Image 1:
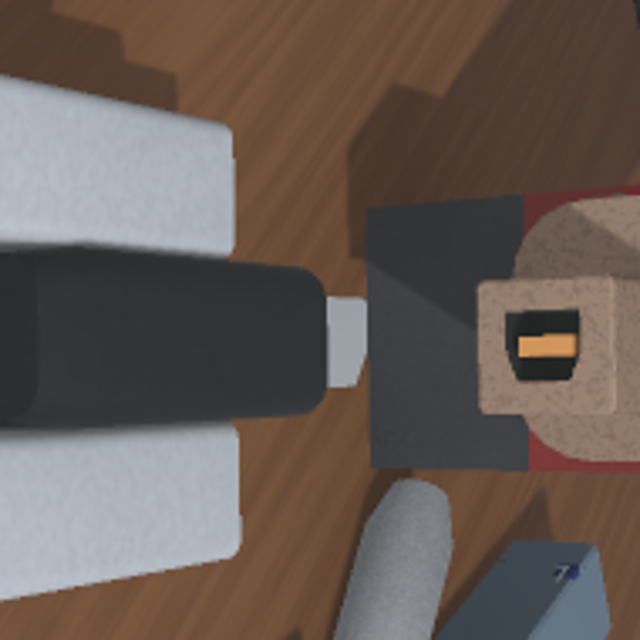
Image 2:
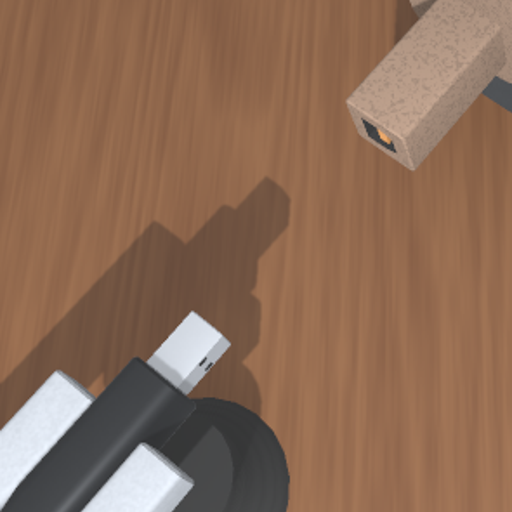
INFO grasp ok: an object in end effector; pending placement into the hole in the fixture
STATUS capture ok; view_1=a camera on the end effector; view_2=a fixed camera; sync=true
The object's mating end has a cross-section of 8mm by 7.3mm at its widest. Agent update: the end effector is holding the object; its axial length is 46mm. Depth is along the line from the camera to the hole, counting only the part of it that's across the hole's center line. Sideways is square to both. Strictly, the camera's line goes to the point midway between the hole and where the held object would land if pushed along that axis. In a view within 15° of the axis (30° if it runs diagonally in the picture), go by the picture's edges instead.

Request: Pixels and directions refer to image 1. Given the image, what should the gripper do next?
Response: It's lined up and straight, so guide it straight in.
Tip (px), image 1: [326, 344]
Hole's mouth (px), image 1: [542, 345]
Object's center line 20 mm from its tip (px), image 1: [196, 341]
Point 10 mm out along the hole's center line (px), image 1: [506, 345]
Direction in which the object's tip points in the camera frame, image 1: [0.59, 0.00, 0.81]
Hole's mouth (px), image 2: [379, 137]
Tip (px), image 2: [213, 328]
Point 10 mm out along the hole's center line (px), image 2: [346, 174]
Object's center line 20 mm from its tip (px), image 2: [135, 416]
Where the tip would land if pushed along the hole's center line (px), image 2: [380, 137]
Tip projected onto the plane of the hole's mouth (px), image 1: [542, 347]
